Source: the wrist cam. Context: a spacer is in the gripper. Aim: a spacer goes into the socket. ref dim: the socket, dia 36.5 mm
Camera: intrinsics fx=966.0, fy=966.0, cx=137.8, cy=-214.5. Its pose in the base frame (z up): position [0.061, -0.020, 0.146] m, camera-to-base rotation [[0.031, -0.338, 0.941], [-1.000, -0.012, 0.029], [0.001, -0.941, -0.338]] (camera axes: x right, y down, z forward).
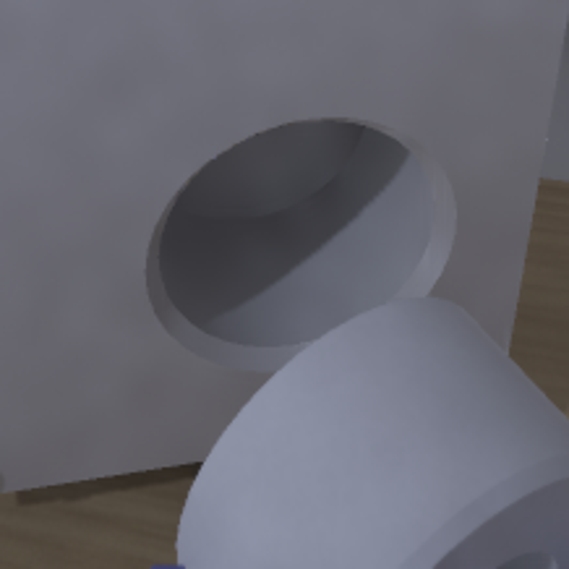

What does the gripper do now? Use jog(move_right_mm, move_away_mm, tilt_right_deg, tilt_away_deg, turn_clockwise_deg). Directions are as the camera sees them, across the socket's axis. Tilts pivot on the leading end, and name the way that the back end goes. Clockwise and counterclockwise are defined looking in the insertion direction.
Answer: jog(4.2, 5.8, -16, -8, 0)
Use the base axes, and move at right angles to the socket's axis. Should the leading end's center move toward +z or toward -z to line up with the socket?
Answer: -z
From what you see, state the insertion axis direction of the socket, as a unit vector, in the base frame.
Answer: [0.98, 0.19, 0.00]
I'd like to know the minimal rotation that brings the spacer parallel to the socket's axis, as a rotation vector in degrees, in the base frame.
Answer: [0, 2, -18]
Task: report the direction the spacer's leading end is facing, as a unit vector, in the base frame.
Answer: [0.87, 0.48, 0.03]
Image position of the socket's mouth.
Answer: (304, 251)
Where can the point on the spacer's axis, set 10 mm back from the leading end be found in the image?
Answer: (411, 554)
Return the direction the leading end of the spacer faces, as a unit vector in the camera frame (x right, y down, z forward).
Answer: [-0.46, -0.33, 0.83]
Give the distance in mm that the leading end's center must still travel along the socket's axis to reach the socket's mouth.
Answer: 28 mm
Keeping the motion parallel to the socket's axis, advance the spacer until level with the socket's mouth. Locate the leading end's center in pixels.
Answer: (260, 231)
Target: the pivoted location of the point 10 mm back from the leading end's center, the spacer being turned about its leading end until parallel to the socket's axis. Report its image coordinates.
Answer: (380, 564)
